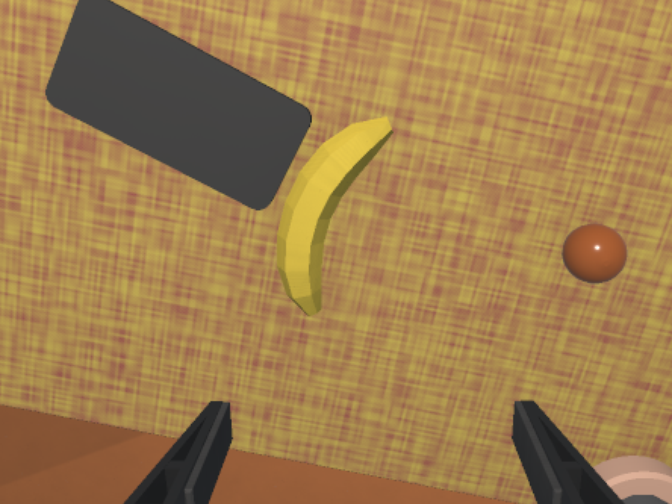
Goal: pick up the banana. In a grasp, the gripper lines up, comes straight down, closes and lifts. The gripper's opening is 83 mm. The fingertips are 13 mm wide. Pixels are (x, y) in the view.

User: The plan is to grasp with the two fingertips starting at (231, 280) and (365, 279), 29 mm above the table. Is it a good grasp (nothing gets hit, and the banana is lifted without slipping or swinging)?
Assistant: No
